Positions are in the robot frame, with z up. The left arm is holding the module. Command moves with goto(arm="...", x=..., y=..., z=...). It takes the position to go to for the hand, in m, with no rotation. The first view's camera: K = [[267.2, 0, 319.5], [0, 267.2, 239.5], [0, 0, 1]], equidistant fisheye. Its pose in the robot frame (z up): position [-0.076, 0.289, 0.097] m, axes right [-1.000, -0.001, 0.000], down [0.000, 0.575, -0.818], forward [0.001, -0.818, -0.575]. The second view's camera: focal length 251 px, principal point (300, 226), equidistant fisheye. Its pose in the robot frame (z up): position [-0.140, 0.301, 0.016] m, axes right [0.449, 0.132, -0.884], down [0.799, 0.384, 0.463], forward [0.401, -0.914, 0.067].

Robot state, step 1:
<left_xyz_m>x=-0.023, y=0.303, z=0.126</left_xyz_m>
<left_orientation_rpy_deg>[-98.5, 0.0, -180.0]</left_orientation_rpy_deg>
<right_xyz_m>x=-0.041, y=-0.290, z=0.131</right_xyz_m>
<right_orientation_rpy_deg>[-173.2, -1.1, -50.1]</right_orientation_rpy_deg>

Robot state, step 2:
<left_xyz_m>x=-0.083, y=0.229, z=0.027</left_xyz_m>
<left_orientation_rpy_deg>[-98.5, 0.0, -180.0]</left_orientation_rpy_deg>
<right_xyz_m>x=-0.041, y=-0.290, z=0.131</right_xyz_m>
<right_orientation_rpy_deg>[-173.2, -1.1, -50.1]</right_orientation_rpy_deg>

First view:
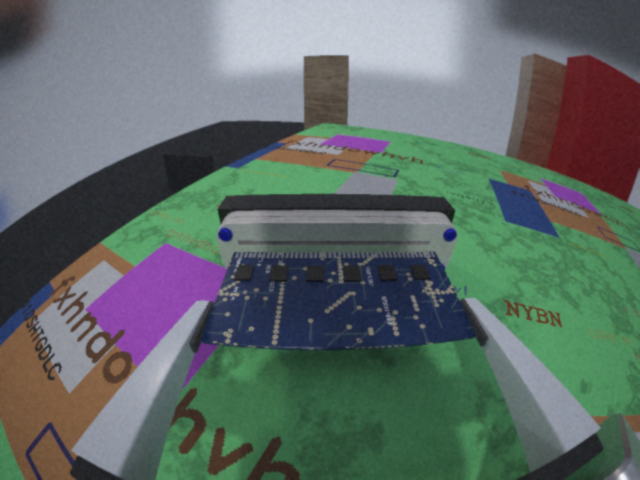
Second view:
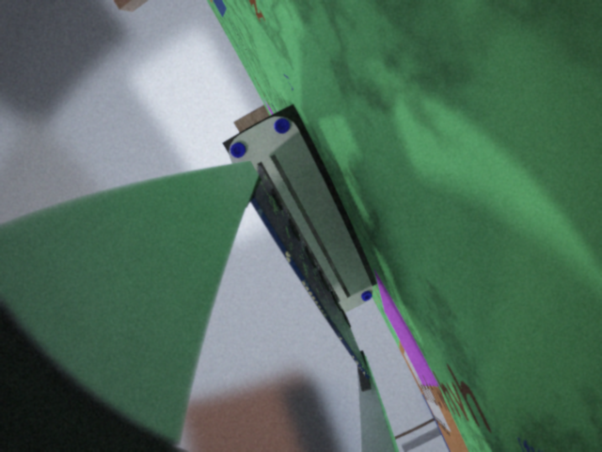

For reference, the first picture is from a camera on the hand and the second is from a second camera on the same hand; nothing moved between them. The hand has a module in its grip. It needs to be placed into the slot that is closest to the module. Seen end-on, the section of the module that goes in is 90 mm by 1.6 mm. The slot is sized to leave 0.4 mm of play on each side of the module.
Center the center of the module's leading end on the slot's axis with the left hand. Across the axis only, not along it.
goto(arm="left", x=-0.083, y=0.229, z=0.027)
